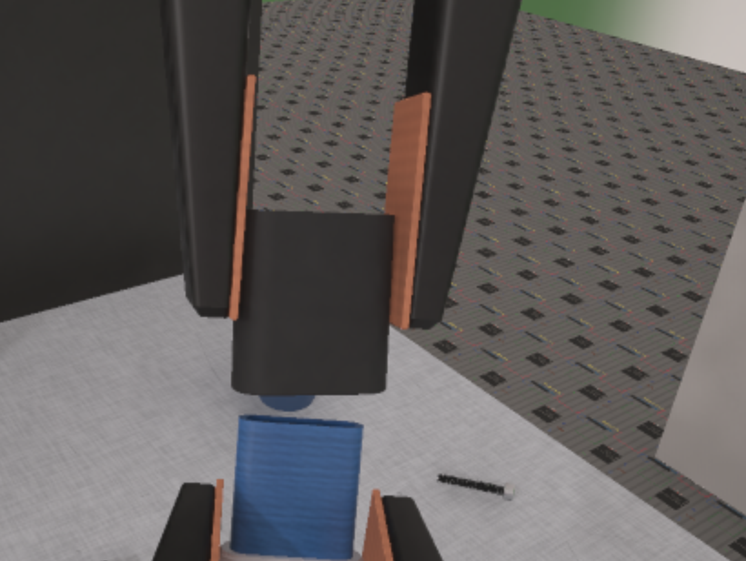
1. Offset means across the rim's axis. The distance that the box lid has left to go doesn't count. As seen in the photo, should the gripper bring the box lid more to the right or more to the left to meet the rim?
It should bring it more to the left.
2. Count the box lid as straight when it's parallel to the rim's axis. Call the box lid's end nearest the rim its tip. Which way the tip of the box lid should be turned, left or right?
It should be turned to the left.
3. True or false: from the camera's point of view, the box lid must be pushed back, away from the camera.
True
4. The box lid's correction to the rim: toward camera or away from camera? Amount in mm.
Away from camera, 3.2 mm.
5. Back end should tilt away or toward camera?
away
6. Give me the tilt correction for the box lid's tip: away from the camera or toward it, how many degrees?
Toward the camera, 2°
